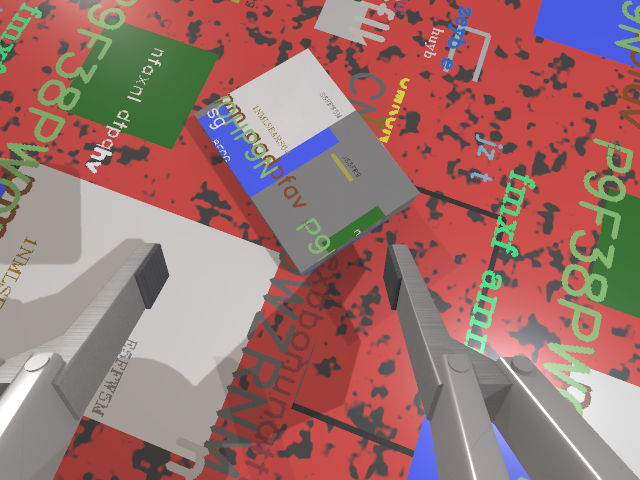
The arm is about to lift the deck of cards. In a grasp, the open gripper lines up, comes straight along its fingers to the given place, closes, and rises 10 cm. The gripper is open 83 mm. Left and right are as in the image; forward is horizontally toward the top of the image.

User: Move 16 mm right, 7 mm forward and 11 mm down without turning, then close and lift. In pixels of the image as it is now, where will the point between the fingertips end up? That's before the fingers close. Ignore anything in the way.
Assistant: [318, 248]

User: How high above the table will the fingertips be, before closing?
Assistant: 13 mm

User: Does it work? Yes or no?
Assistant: No
